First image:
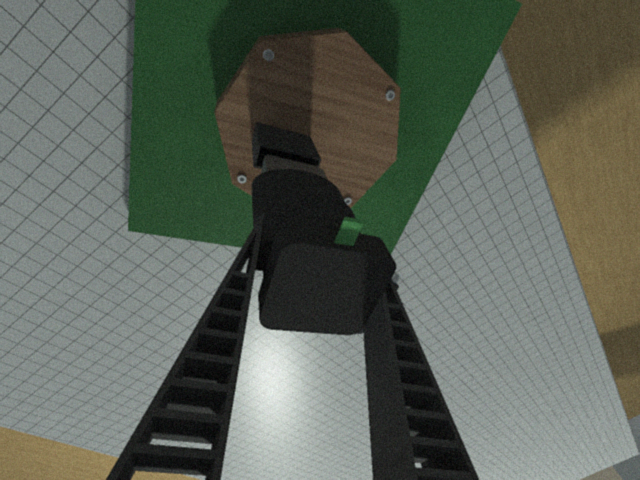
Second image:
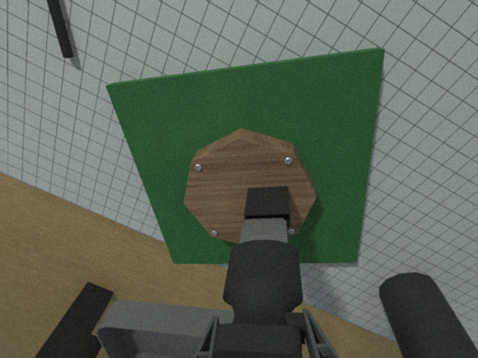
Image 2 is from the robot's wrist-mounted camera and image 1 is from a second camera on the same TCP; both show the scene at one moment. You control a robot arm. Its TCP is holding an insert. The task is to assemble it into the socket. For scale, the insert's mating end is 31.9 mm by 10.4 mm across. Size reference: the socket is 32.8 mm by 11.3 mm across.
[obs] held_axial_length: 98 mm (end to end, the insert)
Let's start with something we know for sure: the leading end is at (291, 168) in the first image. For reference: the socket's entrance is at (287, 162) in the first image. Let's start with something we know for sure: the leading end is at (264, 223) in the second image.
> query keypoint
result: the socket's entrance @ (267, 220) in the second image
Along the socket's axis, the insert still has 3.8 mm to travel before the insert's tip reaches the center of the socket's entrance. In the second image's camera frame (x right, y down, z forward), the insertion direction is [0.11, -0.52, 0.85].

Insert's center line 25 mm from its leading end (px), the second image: (263, 247)
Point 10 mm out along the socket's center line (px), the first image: (289, 170)
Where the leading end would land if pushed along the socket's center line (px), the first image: (290, 165)
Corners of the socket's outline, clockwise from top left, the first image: (260, 145), (319, 160), (312, 178), (255, 165)
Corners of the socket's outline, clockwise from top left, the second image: (245, 215), (288, 214), (289, 225), (247, 227)
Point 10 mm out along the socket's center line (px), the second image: (267, 229)
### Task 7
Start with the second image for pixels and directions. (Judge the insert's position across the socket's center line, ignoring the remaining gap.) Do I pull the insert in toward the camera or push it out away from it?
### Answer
Push it out away from the camera, 1 mm.
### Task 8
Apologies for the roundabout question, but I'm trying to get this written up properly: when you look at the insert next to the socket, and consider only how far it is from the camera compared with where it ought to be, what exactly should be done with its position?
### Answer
Move it farther from the camera
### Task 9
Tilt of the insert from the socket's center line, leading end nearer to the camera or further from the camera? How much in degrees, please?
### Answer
0°
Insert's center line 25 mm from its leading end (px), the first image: (297, 189)
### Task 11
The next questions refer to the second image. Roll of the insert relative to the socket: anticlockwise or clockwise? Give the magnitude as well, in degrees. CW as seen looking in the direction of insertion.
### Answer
0°
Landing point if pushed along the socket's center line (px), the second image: (265, 219)
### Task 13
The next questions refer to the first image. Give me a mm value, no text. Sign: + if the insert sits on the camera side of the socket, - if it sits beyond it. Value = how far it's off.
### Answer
-2
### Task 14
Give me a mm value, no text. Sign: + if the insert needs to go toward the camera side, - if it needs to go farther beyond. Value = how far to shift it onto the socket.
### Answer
2
